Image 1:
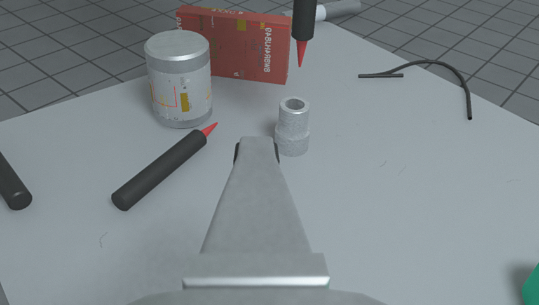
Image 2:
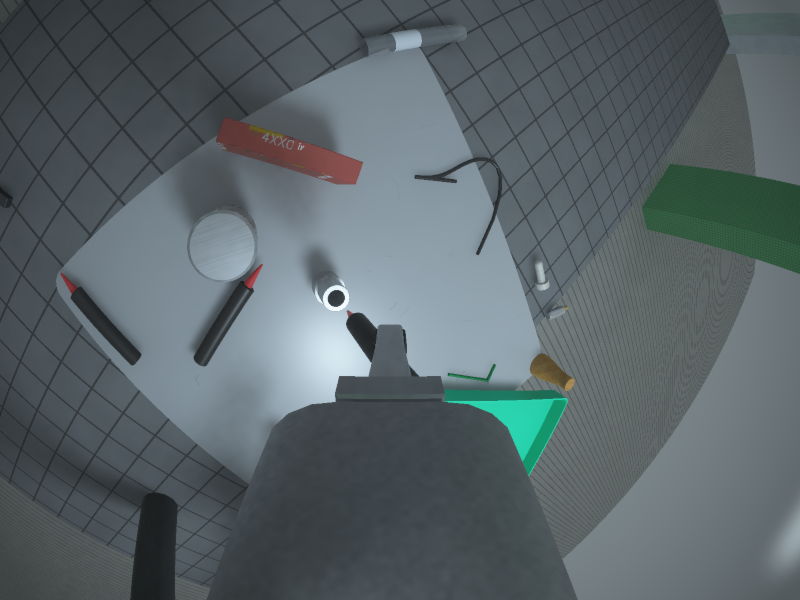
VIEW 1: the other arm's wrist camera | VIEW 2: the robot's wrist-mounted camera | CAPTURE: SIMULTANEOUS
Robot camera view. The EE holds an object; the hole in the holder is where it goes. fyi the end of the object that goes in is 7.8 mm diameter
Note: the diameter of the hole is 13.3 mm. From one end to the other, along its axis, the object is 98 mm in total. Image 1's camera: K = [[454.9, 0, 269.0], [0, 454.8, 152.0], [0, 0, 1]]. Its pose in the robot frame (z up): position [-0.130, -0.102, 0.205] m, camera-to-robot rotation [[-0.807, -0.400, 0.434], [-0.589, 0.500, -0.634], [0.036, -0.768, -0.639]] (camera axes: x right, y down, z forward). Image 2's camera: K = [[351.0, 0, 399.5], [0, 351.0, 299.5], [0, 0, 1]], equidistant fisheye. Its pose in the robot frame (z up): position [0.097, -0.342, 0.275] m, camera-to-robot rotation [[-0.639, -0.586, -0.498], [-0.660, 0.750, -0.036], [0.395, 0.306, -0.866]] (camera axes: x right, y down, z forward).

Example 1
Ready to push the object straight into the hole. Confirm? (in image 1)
Yes. It's lined up and straight, so slide it straight in.

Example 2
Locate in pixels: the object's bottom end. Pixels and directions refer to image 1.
(299, 66)

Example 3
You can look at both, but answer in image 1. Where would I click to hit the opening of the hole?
(294, 104)

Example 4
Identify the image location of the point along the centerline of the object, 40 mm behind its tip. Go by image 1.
(305, 4)

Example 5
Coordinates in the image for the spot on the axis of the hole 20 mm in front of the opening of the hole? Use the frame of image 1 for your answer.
(297, 78)

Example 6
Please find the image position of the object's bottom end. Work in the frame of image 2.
(347, 311)

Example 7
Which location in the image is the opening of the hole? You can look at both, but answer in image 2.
(336, 298)

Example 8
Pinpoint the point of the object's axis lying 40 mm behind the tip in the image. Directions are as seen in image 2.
(366, 335)

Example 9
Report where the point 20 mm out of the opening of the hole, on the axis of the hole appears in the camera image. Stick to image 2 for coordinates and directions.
(343, 307)

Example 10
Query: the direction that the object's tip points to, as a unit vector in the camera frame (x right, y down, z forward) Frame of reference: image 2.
[-0.39, -0.31, 0.87]

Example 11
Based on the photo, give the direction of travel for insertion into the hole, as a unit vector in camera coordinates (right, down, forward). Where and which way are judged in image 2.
[-0.39, -0.31, 0.87]

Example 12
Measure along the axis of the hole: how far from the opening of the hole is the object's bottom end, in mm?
28.3 mm

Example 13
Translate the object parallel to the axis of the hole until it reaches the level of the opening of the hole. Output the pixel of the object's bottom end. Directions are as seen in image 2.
(337, 298)

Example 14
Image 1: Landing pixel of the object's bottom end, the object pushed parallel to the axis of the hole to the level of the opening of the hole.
(296, 104)
